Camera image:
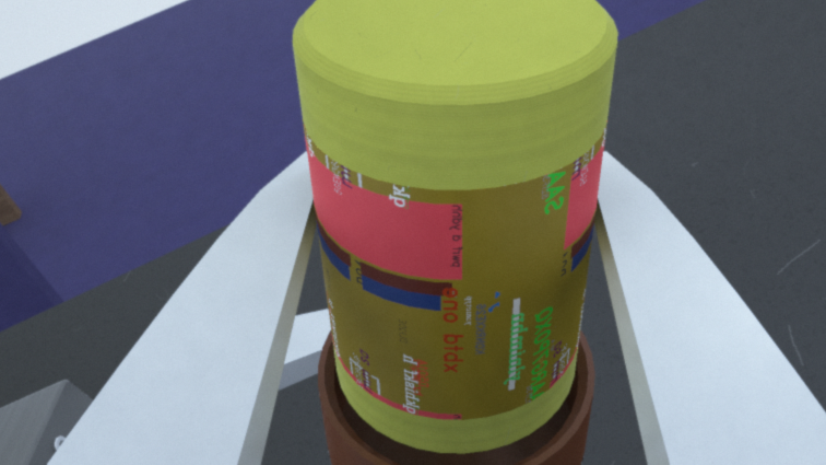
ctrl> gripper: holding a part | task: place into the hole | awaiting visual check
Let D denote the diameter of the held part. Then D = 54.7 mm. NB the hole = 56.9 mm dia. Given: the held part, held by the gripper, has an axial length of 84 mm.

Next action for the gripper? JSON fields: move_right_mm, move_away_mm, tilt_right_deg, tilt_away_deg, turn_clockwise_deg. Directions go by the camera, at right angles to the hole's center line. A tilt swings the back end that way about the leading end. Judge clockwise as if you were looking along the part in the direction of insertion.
{"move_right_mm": 0.0, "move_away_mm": 0.0, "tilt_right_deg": 0, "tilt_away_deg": 0, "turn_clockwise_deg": 0}

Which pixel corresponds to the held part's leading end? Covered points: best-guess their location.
(455, 355)

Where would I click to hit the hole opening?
(455, 360)

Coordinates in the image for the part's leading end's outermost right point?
(564, 355)

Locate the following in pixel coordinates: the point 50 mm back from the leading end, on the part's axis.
(455, 179)

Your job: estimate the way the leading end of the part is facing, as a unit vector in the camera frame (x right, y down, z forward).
[0.01, 0.82, 0.57]

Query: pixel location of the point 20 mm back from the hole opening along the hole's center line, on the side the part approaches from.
(455, 297)

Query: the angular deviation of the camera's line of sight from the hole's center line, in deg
41 degrees

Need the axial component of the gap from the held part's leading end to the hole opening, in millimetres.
1.6 mm

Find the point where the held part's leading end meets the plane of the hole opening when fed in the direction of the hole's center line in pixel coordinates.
(455, 360)

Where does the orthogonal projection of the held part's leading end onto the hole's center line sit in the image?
(455, 355)

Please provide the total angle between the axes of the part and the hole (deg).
0 degrees
